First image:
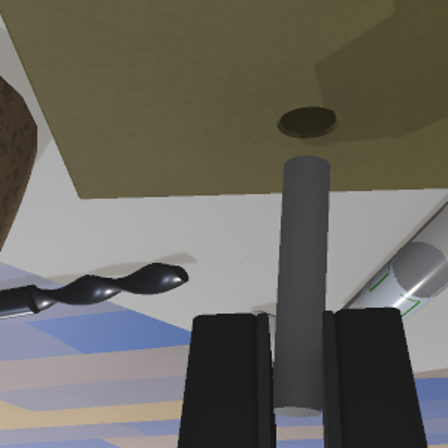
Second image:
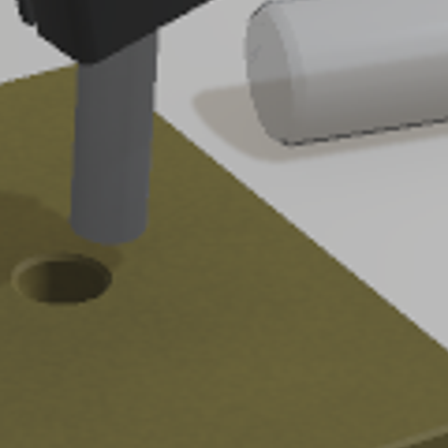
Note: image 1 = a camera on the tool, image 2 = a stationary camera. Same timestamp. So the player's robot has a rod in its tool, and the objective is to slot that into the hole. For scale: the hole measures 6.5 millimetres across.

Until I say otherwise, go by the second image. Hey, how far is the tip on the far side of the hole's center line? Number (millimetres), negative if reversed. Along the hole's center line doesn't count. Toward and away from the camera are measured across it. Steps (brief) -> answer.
The second image: tip at [108, 222], hole at [61, 278]
The first image: tip at [307, 166], hole at [308, 123]
Let g be the gap along the axis, d the offset away from the second image's camera, and s the offset to the right in the second image
s ≈ 3.4 mm
In the second image it looks 4.0 mm out along the axis: 0.86 g + 0.52 d = 4.0
In the first image it looks -0.4 mm across the axis (right is positive): 0.81 d - 0.58 s = -0.4
Solving: g = 3.5 mm, d = 1.9 mm
Final answer: 1.9

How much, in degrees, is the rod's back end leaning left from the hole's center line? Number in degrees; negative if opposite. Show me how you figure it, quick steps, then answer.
Tip at [108, 222]
10 mm back along its center line: [115, 105]
If it were straight, that would be at [109, 101]
The difference has a component of 5.9 px right
At about 14.13 px/mm, that's 5.9 / 14.13 = 0.4 mm
Its back end leans asin(0.4 / 10) = 2° that way, so its tip points left
Final answer: -2

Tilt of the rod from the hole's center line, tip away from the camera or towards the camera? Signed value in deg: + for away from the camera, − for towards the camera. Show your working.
If it were straight, the rod would be seen about 60° from end-on
It's seen about 56° from end-on
Its back end leans 60 - 56 = 4° towards the camera, so its tip points away from the camera
Final answer: 4
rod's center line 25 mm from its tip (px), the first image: [298, 369]
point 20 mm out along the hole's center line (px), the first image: [315, 285]
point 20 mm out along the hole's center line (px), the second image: [61, 32]
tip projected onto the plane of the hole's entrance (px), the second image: [107, 265]
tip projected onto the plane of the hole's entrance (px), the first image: [305, 139]
